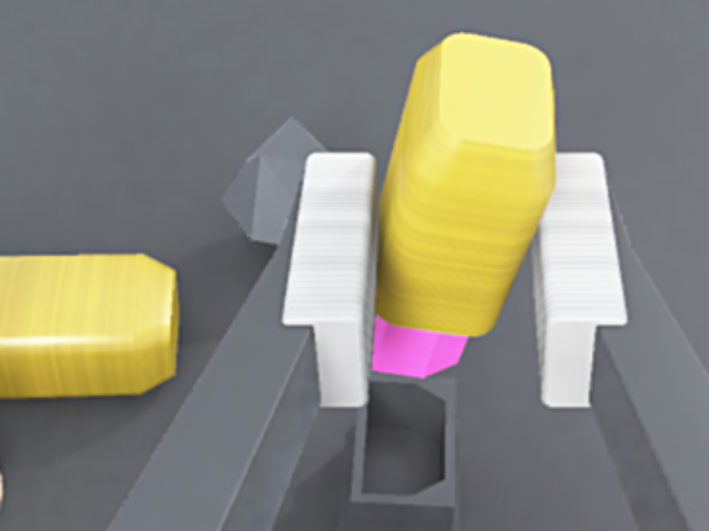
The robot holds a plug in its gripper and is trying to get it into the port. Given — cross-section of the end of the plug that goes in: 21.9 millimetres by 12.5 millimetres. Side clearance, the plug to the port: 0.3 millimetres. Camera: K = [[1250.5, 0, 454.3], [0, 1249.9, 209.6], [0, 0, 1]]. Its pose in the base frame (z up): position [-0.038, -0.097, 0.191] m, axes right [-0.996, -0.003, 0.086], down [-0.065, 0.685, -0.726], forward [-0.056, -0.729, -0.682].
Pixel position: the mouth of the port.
[405, 437]

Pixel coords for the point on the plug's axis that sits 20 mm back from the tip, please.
[445, 235]

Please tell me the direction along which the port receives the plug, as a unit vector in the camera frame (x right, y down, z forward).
[-0.09, 0.73, 0.68]

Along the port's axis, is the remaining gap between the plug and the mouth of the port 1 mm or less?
no

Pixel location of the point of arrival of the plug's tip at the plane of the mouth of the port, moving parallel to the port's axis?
[407, 418]

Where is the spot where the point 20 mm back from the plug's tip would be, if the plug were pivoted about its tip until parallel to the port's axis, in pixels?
[426, 220]

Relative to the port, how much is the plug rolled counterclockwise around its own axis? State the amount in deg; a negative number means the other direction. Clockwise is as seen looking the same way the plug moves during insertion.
0

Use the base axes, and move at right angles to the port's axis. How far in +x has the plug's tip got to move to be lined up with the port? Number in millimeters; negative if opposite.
0.1

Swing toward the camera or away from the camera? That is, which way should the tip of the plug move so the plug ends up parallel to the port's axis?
toward

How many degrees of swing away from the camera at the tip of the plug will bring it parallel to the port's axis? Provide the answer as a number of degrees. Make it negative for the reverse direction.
-7

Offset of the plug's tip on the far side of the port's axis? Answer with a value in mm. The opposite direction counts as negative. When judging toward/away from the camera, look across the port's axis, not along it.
3.8

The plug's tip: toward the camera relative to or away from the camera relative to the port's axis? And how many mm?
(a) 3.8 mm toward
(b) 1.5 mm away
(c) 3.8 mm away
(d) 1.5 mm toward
c

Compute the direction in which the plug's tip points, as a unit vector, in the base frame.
[0.13, -0.12, -0.98]

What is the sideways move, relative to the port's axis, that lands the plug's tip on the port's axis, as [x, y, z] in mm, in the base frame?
[0.1, 3.8, 0.0]

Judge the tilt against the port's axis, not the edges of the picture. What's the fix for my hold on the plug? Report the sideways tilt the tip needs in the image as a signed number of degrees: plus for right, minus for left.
8°

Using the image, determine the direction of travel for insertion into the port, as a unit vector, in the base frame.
[0.00, 0.00, -1.00]
